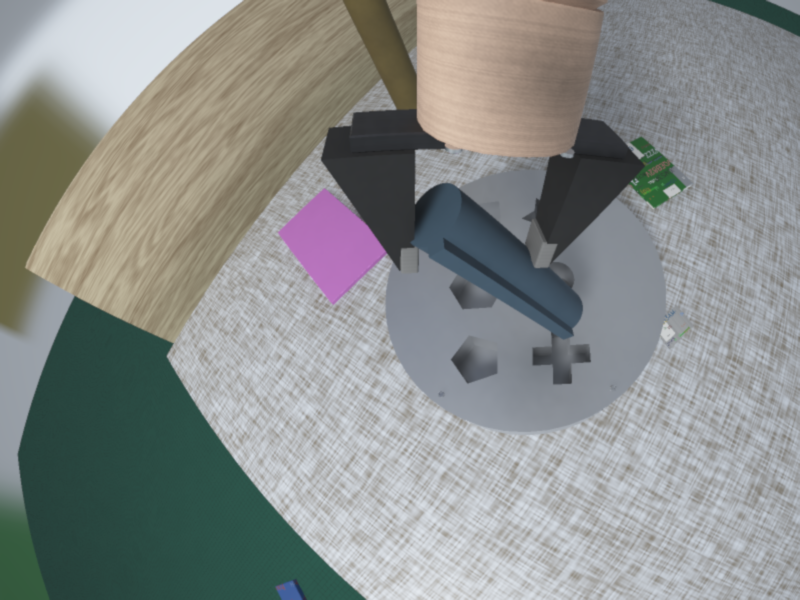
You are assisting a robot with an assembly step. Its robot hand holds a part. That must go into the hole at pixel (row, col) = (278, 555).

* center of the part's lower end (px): [562, 310]
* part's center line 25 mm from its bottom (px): [545, 297]
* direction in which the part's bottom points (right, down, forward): [0.72, 0.32, 0.61]
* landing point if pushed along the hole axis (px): [559, 333]
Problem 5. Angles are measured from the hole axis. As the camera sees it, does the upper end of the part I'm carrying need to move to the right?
Yes
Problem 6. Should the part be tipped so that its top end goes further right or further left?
right
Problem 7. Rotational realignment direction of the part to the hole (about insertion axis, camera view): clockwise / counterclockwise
clockwise
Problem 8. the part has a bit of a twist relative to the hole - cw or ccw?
ccw
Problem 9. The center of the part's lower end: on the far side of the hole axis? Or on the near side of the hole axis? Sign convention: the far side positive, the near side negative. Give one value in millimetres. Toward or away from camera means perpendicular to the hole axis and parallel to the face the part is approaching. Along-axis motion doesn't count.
-43
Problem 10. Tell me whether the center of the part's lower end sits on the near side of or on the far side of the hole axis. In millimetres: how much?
43 mm to the near side
